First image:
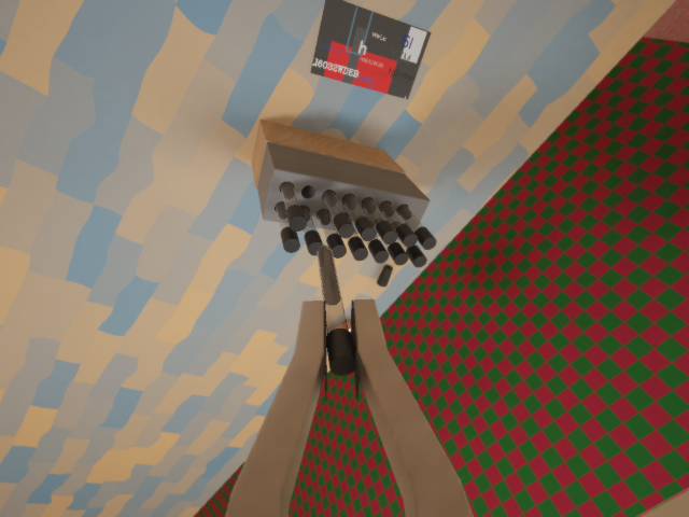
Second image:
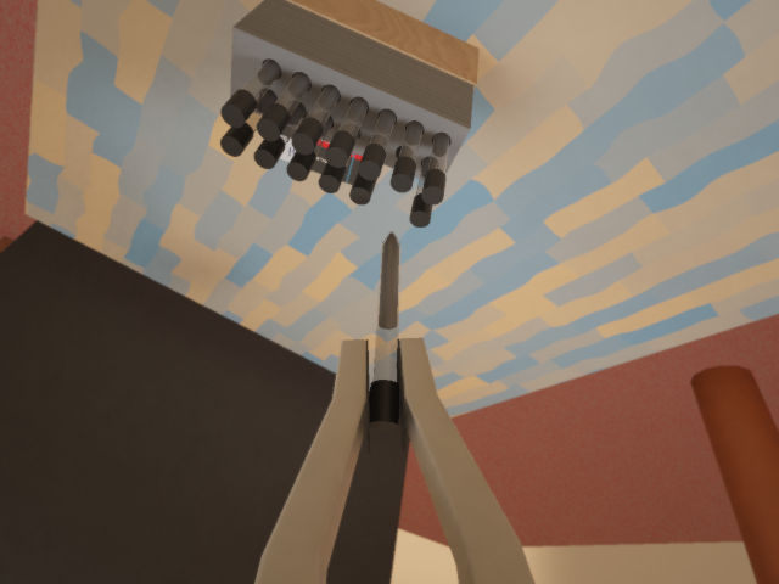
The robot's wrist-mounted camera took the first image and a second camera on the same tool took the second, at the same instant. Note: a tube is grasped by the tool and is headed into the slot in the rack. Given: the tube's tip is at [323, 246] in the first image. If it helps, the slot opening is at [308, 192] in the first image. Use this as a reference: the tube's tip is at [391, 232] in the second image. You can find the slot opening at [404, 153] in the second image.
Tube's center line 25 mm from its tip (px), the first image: [327, 271]
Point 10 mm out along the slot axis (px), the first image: [311, 198]
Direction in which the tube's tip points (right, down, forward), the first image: [-0.13, -0.52, 0.84]
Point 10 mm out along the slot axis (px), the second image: [401, 164]
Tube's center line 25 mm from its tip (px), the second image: [389, 277]
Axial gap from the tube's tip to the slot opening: 65.3 mm
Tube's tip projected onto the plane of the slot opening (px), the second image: [410, 153]
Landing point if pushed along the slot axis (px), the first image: [303, 193]
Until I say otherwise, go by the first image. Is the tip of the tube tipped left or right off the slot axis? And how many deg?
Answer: 5.6° right
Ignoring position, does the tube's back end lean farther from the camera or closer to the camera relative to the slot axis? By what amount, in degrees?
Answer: 6.9° closer
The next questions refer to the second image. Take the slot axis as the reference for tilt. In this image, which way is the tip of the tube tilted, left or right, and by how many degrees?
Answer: Left, 8.1 degrees
